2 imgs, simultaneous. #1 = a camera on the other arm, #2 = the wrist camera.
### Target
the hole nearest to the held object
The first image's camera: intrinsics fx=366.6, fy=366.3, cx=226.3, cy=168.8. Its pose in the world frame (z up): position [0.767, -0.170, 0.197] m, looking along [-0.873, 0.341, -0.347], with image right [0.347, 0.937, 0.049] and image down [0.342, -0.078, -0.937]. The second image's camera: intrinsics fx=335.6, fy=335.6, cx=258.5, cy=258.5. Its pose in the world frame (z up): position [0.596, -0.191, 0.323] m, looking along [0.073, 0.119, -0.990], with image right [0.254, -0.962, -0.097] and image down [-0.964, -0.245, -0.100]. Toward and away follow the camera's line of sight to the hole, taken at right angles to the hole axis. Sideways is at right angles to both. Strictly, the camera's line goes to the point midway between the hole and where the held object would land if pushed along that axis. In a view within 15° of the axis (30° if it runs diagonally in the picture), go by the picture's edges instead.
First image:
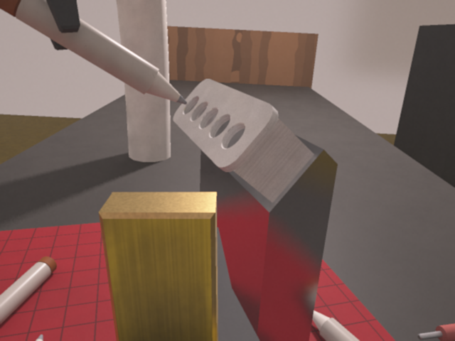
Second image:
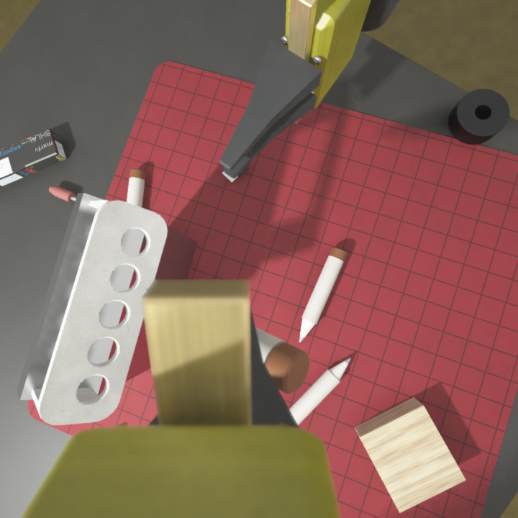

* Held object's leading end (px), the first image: (186, 103)
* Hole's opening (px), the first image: (219, 125)
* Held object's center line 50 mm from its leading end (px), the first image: (97, 48)
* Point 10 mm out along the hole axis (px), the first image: (206, 114)
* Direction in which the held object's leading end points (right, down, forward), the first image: [0.80, 0.45, 0.40]
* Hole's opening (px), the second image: (125, 278)
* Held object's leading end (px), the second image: (145, 290)
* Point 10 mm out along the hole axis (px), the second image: (132, 281)
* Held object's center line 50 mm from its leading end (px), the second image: (211, 326)
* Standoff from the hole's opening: 2.20 cm
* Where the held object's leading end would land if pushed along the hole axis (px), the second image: (129, 282)
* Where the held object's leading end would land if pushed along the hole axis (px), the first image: (215, 128)
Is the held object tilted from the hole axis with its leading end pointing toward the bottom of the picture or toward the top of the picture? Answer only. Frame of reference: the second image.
Up
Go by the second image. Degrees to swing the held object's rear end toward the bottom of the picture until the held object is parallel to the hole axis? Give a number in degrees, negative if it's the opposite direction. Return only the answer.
-3
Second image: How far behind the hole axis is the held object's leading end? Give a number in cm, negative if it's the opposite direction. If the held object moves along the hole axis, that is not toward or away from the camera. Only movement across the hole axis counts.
0.30
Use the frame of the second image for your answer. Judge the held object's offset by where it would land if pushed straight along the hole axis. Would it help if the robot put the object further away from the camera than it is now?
No
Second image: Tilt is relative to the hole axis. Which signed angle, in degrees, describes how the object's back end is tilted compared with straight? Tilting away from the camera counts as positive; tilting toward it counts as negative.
+10°
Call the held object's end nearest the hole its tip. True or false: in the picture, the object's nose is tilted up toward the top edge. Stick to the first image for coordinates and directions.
True
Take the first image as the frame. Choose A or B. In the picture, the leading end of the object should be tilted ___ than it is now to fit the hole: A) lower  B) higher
A
